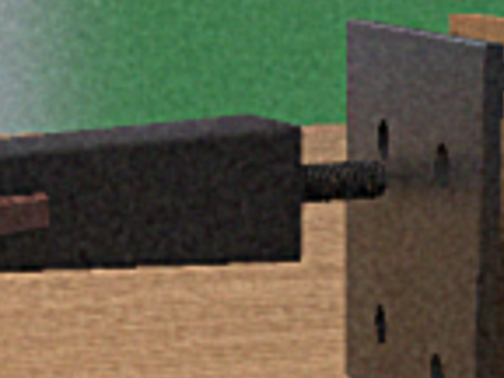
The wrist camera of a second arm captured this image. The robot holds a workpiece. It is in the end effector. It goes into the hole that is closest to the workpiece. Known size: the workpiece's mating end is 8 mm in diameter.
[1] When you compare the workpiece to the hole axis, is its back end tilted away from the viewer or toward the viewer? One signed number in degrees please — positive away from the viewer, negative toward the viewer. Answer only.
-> -14
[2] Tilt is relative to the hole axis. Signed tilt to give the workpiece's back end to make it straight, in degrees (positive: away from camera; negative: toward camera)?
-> +14°
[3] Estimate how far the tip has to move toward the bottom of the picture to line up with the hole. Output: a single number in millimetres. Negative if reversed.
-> -7.7
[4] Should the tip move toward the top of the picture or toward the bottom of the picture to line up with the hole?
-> Up
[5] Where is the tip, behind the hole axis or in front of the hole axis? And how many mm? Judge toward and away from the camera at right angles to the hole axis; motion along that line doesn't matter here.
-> Hard to tell from this view: somewhere between 4.0 mm in front and 7.0 mm behind. A closer look or another angle would help.
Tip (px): (378, 178)
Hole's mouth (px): (383, 139)
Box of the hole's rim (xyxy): [377, 118, 389, 161]
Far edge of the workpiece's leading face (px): (368, 179)
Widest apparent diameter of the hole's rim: 43 px
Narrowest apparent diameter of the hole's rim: 11 px
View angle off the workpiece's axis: 60°
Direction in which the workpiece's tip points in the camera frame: [0.90, -0.11, 0.43]
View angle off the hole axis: 75°
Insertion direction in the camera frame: [0.98, -0.05, 0.19]
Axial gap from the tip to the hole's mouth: 1.1 mm
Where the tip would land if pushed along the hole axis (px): (383, 178)
